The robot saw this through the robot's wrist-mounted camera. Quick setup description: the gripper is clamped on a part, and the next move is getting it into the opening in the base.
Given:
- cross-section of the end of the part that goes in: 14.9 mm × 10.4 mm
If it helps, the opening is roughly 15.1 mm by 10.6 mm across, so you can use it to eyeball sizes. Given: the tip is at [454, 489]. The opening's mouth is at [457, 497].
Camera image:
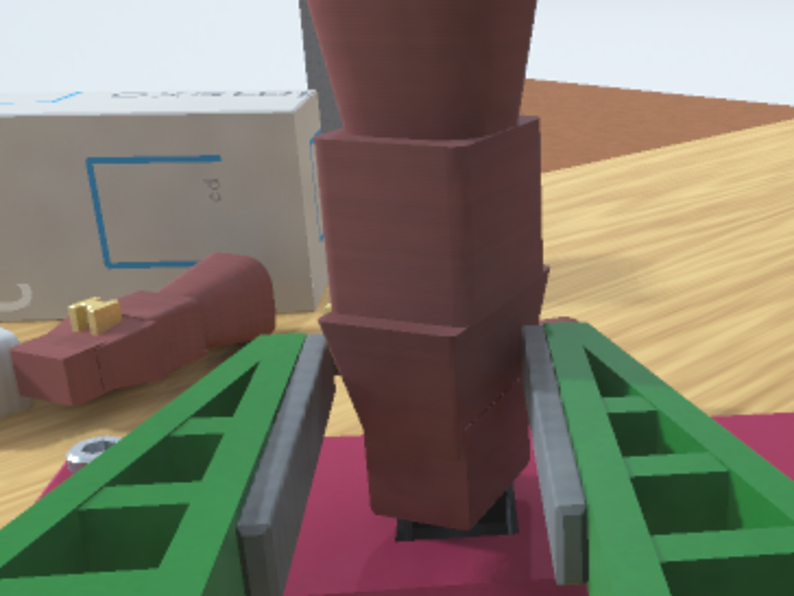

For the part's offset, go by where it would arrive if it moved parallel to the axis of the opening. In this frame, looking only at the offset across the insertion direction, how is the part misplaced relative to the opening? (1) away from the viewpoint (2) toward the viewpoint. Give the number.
2

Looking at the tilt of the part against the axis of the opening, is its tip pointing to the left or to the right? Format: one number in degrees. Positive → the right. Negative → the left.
0

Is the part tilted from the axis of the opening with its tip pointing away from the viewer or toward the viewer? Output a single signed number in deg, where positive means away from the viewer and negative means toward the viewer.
0

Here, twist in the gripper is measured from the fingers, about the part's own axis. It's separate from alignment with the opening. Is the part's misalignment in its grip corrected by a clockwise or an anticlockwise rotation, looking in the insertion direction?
Anticlockwise

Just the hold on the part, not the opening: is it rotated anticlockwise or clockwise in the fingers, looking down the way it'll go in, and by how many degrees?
Clockwise, 26°

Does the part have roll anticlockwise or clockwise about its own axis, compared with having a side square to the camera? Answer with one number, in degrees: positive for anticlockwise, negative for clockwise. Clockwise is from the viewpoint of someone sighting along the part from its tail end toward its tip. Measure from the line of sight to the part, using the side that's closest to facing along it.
-27

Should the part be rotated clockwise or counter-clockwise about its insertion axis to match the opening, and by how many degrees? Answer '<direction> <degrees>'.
counter-clockwise 26

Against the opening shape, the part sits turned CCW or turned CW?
CW

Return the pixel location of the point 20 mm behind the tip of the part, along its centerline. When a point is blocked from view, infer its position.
[443, 298]

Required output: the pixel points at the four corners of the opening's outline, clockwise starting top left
[407, 467], [505, 462], [512, 531], [401, 538]

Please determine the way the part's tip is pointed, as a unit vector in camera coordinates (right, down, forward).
[0.00, 0.92, 0.38]

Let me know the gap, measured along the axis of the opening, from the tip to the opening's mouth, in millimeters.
2

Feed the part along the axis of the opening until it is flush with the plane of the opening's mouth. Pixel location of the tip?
[455, 507]

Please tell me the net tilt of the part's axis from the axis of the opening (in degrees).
0
